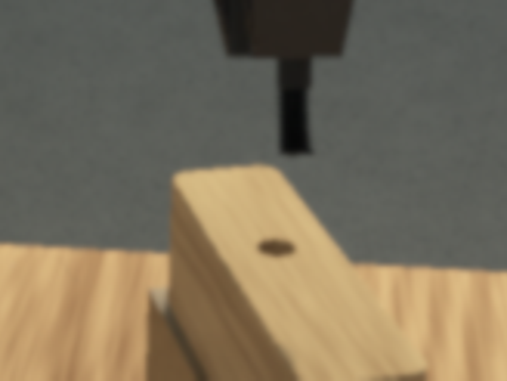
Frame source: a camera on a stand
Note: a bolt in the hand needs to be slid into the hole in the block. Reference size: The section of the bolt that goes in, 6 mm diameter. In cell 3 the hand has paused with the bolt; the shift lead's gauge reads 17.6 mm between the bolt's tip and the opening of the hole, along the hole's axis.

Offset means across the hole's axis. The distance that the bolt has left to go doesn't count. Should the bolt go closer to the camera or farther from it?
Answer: Farther
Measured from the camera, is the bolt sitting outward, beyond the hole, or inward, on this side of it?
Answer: Inward
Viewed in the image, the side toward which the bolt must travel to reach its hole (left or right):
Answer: Left
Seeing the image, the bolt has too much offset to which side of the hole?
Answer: The right
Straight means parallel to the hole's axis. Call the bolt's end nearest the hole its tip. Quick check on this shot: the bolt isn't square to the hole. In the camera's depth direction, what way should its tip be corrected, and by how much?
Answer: Away from the camera, 17°
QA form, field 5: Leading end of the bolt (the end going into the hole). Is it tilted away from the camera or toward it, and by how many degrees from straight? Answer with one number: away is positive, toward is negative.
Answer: -17°
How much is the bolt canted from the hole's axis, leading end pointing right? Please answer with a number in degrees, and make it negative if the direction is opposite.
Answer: 4
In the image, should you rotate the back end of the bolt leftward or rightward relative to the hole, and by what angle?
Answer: Rightward, 4°
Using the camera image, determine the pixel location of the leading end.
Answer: (296, 154)
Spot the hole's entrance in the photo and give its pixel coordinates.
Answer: (276, 247)
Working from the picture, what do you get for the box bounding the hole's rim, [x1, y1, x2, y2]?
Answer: [256, 239, 296, 256]
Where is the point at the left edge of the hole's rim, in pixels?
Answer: (256, 246)
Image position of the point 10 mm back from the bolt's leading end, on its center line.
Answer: (294, 89)
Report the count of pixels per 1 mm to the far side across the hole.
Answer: 2.7
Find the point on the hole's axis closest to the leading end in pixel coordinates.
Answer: (281, 143)
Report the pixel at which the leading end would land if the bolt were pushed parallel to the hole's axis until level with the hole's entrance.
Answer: (291, 260)
